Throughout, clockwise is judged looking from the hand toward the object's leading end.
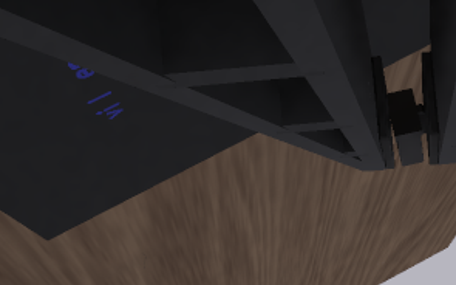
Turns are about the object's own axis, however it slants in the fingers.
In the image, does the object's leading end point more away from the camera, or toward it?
Away
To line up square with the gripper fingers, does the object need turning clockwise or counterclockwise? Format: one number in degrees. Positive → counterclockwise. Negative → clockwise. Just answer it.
-7
